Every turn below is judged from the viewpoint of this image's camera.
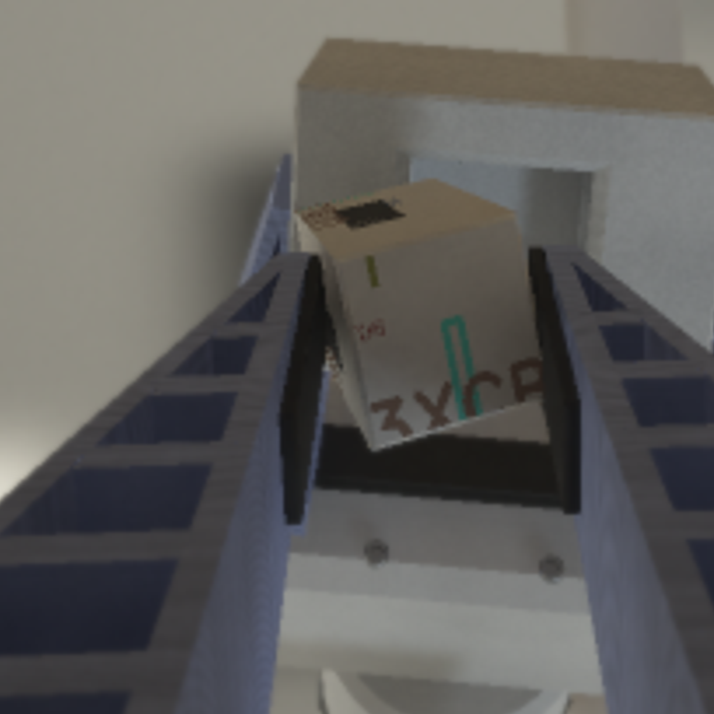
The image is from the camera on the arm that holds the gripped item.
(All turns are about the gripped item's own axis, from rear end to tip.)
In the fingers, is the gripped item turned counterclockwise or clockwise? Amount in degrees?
Counterclockwise, 10 degrees
